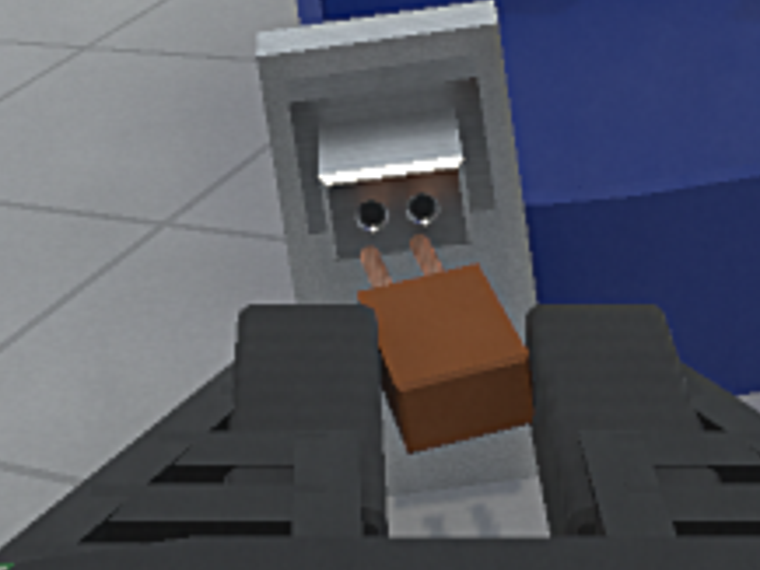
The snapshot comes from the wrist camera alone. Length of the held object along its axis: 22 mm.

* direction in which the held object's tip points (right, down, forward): [-0.17, -0.18, 0.97]
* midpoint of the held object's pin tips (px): x=394, y=250
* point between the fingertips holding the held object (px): x=450, y=353
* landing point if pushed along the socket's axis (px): x=393, y=238
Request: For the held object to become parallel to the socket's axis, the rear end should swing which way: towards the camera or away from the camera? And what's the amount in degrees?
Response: 0.0 deg
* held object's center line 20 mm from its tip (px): x=462, y=391
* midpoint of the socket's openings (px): x=397, y=212
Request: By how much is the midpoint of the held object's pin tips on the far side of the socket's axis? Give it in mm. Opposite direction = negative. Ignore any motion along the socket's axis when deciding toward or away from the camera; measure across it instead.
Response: +1.9
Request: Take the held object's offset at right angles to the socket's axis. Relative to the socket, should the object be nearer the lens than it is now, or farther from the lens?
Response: Nearer
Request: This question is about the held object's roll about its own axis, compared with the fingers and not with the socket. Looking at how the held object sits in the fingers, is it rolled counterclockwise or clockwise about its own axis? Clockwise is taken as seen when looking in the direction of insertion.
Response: counterclockwise
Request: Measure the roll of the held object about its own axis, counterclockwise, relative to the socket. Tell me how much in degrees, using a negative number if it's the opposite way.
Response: +1.4
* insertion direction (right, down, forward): [0.00, -0.19, 0.98]
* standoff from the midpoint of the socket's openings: 1.9 mm
